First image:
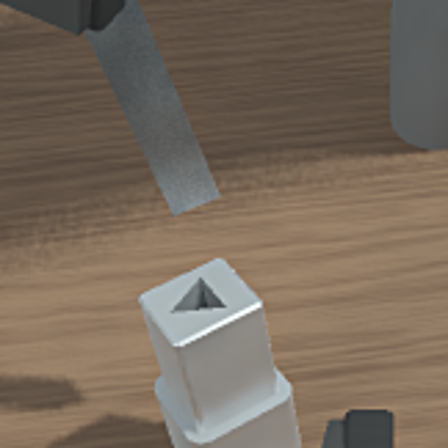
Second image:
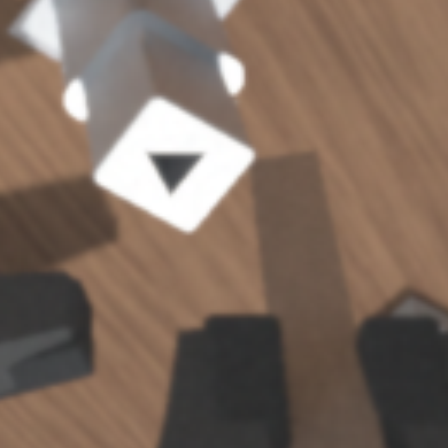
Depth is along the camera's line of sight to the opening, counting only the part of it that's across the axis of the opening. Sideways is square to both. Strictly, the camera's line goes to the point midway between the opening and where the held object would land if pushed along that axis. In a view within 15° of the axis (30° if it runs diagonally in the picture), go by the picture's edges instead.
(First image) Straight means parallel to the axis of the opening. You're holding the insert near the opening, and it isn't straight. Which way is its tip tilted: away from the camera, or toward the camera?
away
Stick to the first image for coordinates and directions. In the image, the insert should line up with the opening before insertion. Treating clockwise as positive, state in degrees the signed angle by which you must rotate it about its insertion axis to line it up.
+15°
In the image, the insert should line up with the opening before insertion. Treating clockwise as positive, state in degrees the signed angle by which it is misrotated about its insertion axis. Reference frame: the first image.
-15°
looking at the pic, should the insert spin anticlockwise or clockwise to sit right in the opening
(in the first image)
clockwise
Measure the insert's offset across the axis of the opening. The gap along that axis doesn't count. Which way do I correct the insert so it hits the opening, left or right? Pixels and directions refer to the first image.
left
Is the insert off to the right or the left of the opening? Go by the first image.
It's off to the right.
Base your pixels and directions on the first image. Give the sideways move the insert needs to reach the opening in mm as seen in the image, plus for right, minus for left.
-2.9 mm
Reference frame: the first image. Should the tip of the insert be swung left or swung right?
It should be swung left.
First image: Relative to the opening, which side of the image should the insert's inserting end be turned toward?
Left
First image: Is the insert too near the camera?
No
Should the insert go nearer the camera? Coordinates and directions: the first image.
Yes
